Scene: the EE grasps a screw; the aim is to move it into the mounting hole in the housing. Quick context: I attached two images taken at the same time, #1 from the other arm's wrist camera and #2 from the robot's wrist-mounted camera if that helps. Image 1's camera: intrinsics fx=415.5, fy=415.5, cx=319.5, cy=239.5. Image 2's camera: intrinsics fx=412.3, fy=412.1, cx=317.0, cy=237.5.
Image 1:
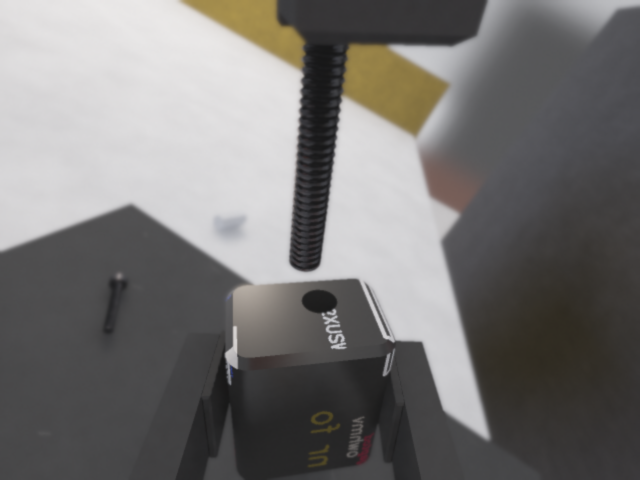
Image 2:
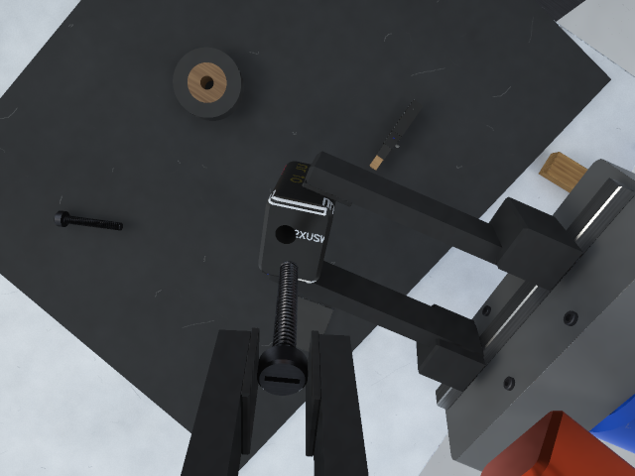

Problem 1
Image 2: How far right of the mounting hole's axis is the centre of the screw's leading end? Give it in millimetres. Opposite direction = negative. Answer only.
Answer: 4.5

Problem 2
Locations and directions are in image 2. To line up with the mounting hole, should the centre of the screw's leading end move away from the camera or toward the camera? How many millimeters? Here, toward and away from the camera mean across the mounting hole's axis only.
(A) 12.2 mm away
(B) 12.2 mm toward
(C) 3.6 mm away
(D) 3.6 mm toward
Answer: D

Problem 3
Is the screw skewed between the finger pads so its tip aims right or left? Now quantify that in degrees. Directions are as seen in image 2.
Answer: 0°

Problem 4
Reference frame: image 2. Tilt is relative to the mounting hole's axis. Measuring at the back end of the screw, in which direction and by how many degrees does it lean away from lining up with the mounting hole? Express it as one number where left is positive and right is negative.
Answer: -7°

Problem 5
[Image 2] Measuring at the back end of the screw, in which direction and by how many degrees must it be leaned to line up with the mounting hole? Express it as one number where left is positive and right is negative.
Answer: +7°
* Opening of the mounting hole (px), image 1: [319, 301]
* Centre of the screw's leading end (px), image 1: [304, 261]
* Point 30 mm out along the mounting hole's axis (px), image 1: [330, 163]
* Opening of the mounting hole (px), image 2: [285, 234]
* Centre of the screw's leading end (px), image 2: [289, 268]
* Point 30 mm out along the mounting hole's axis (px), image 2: [267, 286]
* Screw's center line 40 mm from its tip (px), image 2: [283, 363]
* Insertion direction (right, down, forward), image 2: [0.10, -0.48, 0.87]
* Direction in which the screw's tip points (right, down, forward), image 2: [-0.03, -0.49, 0.87]
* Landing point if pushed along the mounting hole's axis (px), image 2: [295, 247]
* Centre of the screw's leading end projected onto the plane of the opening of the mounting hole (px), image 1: [302, 316]
